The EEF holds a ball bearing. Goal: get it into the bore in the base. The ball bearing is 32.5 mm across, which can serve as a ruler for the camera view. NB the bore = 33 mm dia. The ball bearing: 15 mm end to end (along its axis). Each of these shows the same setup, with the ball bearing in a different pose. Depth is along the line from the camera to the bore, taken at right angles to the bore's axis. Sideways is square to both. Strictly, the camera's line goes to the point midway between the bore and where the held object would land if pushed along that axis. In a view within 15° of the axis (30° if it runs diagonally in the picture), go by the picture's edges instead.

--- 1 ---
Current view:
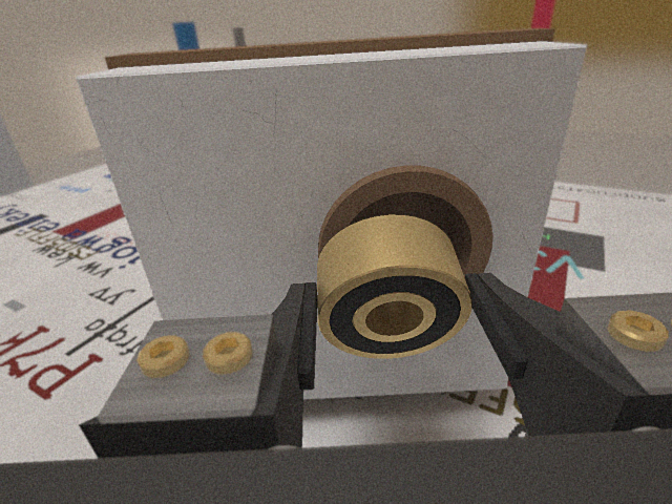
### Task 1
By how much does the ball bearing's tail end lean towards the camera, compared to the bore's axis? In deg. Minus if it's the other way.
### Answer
-14

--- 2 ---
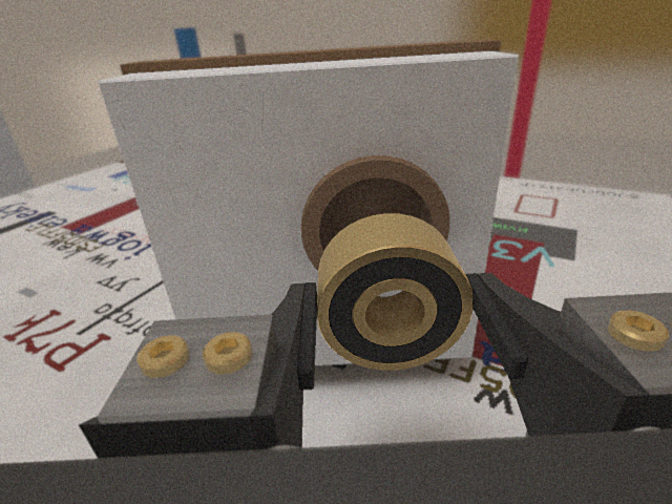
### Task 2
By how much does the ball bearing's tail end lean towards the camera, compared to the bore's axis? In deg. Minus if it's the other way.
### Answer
0
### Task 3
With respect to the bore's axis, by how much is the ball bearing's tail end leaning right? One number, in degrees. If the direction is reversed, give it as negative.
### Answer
0

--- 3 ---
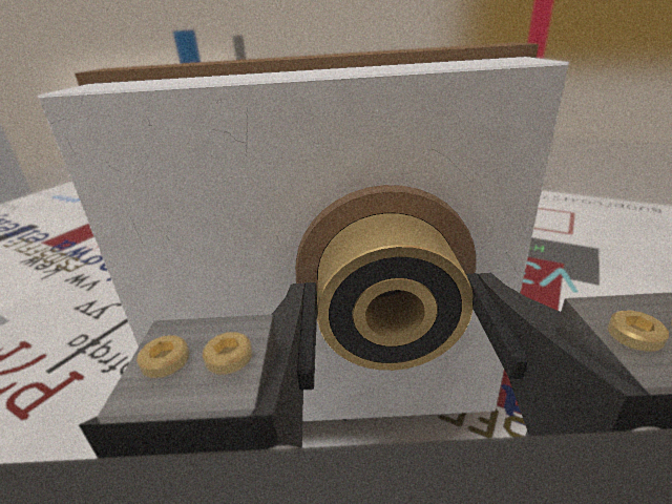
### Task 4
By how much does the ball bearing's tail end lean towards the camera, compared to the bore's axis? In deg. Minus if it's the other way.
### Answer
0
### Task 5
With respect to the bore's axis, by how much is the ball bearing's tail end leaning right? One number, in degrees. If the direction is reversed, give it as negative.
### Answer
0

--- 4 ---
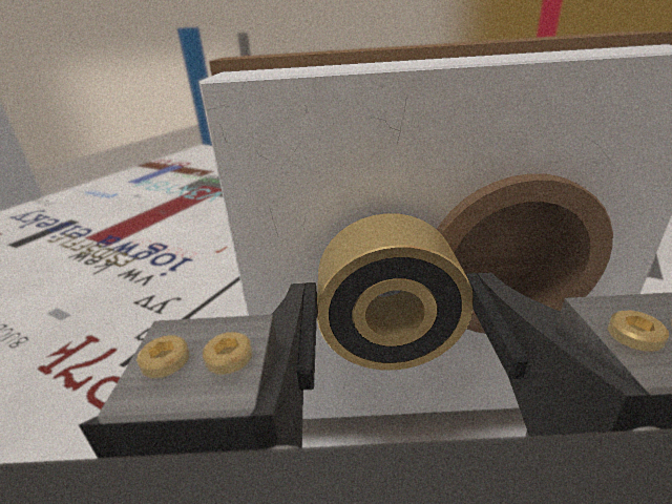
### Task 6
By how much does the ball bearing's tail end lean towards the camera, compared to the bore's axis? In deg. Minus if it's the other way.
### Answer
0
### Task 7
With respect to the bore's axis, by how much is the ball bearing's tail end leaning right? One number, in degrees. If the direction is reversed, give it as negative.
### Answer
0

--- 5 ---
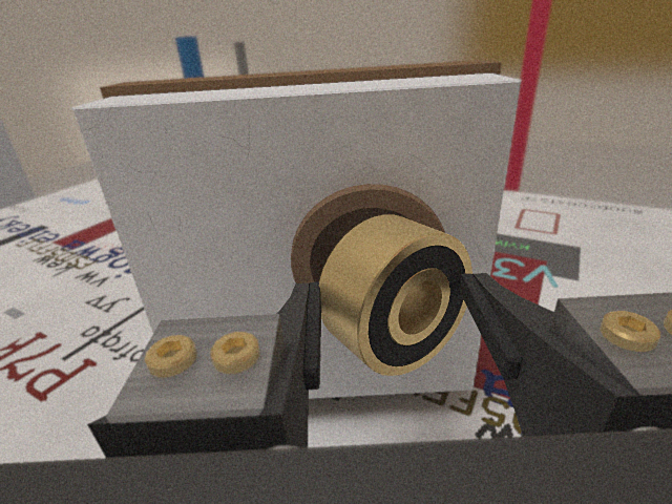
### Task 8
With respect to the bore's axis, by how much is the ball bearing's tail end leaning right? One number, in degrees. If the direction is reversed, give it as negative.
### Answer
33
